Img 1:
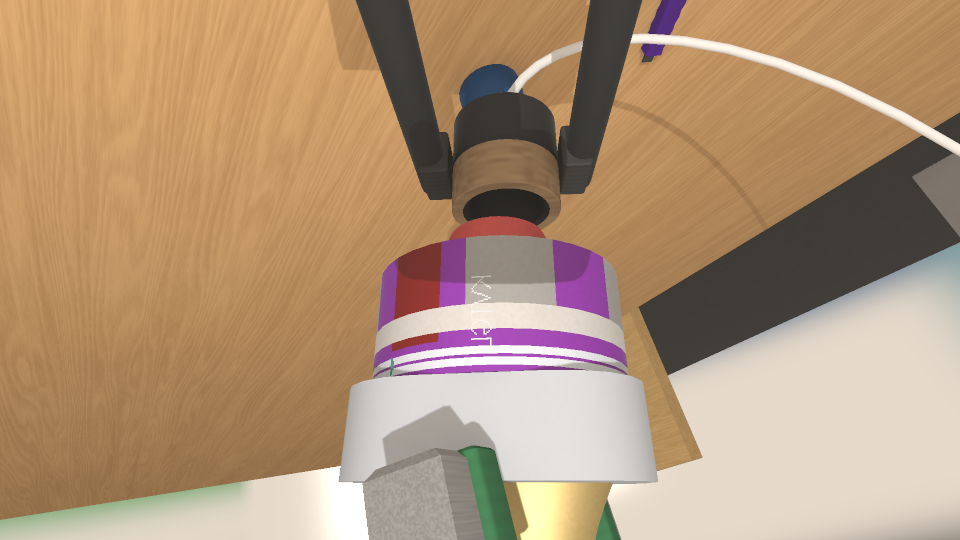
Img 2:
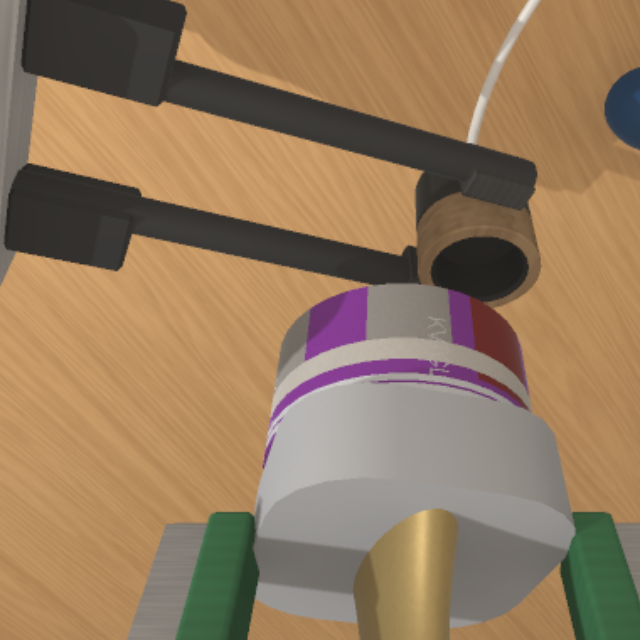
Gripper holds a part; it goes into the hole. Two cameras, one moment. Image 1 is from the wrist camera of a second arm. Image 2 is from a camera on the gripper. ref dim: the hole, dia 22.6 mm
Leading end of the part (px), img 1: (497, 239)
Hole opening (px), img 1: (506, 212)
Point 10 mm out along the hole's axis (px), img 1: (506, 243)
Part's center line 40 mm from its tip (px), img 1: (499, 418)
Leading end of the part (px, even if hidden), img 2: (400, 317)
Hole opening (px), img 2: (479, 271)
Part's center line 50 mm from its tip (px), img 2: (402, 553)
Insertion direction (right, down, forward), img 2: [0.00, -0.62, 0.78]
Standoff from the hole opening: 19.3 mm
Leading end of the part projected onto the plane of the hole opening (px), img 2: (399, 254)
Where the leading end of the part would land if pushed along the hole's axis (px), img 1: (496, 169)

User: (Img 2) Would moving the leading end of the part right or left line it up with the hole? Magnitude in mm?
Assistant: Right, 19.5 mm

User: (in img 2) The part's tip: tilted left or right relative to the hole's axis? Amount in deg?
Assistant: 0 degrees

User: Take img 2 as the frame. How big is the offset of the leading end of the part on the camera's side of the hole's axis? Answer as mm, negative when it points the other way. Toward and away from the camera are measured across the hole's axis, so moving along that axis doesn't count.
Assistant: +7.6

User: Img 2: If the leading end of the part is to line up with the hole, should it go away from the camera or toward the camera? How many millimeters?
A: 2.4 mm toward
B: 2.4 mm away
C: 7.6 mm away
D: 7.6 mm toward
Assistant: C
